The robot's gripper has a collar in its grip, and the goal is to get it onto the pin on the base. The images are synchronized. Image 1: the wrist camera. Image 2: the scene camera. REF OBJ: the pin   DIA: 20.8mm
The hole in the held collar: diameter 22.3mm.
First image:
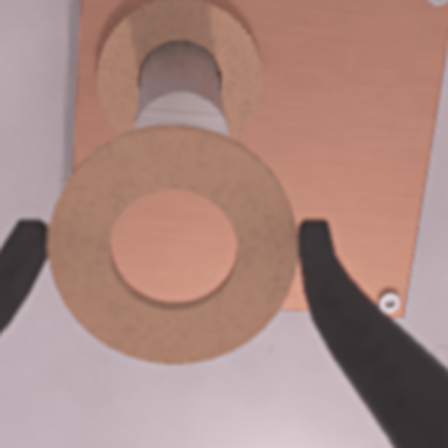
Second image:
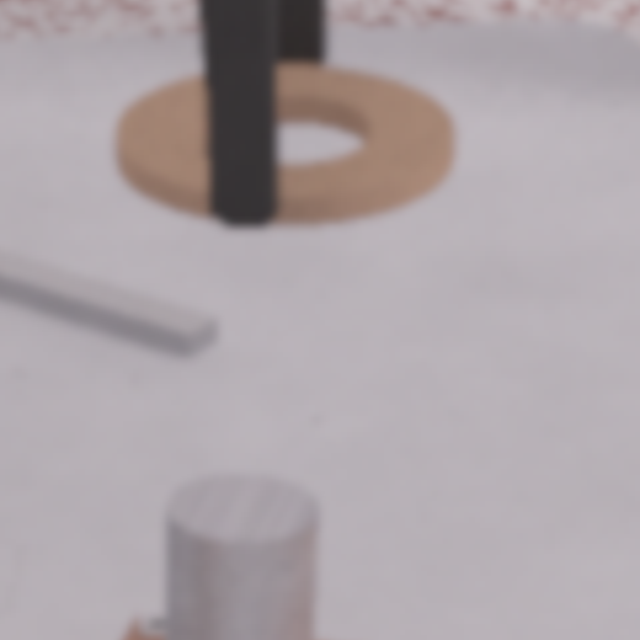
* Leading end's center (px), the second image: (285, 157)
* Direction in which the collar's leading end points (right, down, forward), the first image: [-0.02, -0.32, 0.95]
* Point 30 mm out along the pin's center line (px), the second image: (248, 303)
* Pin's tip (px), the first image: (181, 138)
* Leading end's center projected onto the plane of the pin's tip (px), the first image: (174, 158)
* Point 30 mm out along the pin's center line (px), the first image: (181, 181)
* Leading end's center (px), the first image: (174, 243)

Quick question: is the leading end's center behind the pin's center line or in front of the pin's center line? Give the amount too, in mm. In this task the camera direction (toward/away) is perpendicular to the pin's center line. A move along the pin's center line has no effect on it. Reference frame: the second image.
2.1 mm in front

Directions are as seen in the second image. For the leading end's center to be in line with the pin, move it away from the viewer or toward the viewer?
Away

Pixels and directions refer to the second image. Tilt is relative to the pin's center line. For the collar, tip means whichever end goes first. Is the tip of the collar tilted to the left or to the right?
The tip is tilted to the right.

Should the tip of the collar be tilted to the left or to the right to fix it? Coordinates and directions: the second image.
The tip should be tilted to the left.
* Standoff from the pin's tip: 51.4 mm
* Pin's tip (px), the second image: (243, 507)
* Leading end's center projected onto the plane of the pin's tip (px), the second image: (273, 514)

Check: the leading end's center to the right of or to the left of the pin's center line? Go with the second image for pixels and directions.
Right
